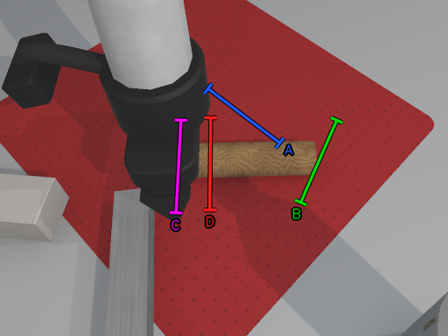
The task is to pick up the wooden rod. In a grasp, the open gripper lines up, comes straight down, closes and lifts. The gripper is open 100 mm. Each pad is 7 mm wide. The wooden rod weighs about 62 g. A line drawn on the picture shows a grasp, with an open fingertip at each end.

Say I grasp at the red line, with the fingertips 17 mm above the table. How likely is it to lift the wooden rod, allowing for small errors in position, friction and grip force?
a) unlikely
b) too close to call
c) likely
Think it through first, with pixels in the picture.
Open fingertips: [210, 117] and [209, 209]
Way in: clear.
The fingers overlap it by 15 mm from their tips.
Width at the pads: 31 mm
Once gripped, the pads press on it about 5° from head-on.
Weight: about 62 g
Center of mass: [245, 159], 33 mm horizontally from the middle of where it's gripped
The pads can hold that.
Answer: c
